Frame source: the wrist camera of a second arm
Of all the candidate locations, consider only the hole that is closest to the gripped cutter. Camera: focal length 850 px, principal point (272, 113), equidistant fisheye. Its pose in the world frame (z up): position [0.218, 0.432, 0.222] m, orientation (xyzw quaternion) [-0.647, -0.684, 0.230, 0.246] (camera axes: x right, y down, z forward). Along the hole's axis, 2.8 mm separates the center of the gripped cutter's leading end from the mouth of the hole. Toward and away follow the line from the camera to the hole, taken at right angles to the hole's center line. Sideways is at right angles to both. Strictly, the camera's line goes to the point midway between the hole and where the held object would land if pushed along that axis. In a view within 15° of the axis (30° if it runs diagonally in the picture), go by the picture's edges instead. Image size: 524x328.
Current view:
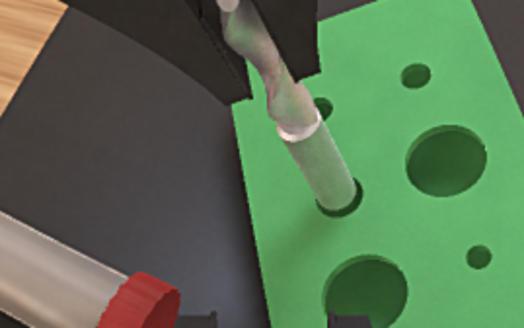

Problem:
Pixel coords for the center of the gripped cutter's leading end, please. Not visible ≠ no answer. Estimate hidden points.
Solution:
(337, 193)

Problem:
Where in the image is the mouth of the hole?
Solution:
(339, 196)

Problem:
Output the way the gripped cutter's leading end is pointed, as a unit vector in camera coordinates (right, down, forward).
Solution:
[0.32, 0.55, 0.77]

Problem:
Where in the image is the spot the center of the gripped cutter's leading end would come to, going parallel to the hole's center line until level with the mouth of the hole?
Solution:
(340, 198)

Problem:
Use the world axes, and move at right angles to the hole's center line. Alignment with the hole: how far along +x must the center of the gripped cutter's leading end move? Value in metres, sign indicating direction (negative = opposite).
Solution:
-0.0009

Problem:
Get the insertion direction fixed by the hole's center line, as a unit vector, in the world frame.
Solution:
[-0.08, 0.36, -0.93]

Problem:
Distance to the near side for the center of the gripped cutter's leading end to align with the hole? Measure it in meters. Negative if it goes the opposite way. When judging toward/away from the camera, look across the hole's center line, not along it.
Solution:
-0.0009

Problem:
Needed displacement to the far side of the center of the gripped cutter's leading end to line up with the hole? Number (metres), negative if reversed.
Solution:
0.0009

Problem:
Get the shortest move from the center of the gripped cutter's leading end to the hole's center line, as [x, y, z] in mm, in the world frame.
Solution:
[-0.9, -0.2, 0.0]

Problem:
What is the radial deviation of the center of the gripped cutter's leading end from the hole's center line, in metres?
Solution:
0.0009
